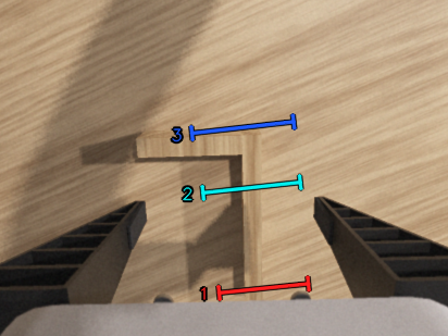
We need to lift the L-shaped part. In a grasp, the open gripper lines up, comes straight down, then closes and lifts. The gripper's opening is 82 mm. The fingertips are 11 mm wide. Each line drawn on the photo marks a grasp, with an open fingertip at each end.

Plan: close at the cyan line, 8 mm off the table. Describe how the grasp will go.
It's held firmly, and lifts cleanly.
